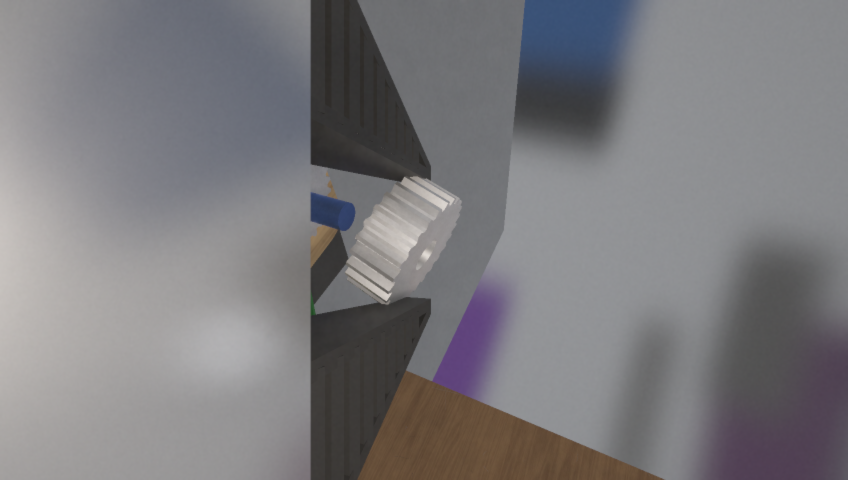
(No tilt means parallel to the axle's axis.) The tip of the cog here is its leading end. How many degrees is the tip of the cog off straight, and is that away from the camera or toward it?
6.2°, toward the camera

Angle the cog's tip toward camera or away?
away

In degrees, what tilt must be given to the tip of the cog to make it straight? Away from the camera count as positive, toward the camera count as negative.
+6.2°

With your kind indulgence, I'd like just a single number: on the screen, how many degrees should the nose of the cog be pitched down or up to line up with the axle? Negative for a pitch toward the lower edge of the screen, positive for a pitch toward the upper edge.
-16.0°

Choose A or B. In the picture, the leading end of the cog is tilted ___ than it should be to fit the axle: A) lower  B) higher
B

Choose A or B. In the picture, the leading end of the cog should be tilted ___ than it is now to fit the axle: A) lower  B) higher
A
